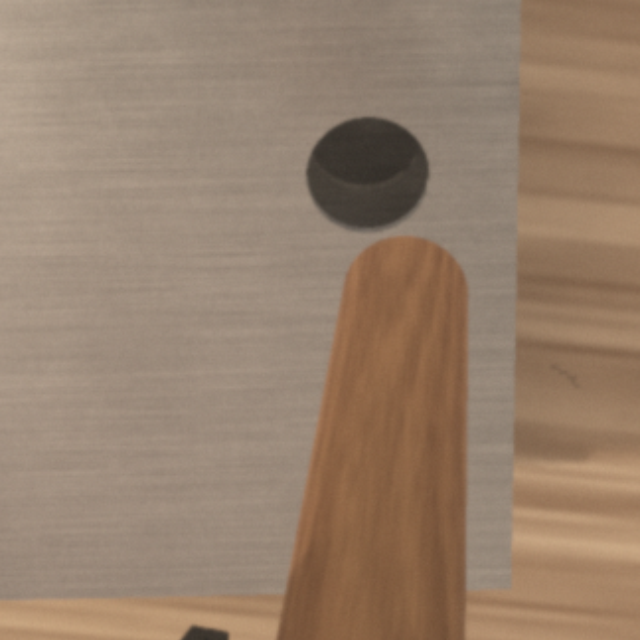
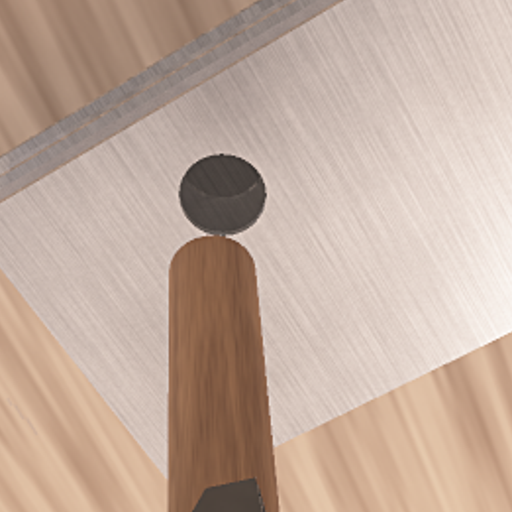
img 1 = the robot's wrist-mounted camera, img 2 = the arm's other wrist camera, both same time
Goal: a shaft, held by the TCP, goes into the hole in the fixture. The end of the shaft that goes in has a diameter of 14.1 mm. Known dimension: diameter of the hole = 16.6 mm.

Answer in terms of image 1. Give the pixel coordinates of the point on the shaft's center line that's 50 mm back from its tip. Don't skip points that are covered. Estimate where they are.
(382, 530)
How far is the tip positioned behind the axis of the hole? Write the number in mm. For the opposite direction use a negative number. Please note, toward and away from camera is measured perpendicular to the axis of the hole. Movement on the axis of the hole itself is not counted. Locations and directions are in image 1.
0.5
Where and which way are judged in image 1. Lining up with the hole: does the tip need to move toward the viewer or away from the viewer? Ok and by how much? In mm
toward, 0.5 mm
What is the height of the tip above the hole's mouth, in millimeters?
35.8 mm
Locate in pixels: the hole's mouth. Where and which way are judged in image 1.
(367, 175)
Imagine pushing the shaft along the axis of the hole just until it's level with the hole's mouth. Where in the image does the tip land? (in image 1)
(392, 177)
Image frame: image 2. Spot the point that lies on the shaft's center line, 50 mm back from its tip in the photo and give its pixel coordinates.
(221, 472)
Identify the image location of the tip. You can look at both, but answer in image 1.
(406, 288)
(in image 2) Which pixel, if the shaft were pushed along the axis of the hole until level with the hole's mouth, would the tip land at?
(214, 181)
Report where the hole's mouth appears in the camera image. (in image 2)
(222, 195)
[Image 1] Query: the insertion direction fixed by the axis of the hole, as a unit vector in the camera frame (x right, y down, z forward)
[-0.01, -0.31, 0.95]
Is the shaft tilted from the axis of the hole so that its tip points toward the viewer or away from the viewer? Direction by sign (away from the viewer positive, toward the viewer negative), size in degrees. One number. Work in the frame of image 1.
1
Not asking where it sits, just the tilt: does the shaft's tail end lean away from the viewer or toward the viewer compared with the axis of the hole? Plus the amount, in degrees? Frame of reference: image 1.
toward, 1°
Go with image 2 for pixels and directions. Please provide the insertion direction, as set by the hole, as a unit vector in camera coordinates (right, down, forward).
[-0.02, -0.56, 0.83]
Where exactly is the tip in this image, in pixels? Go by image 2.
(212, 268)
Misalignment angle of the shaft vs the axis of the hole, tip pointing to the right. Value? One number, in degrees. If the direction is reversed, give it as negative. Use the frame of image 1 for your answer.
5
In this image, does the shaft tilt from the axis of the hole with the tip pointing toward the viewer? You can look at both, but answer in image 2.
yes
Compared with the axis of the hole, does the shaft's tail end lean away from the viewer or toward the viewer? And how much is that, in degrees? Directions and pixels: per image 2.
away, 5°
